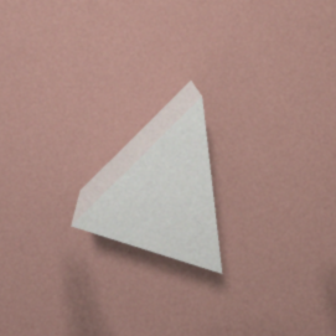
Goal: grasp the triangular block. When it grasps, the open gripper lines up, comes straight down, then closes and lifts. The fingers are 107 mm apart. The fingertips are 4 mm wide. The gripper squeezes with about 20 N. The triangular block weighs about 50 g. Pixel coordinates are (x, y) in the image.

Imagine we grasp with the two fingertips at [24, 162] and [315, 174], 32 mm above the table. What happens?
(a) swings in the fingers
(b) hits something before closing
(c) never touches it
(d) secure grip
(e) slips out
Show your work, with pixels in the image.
Way in: clear.
Between the pads: nothing. They close 4 mm short of it.
Answer: c
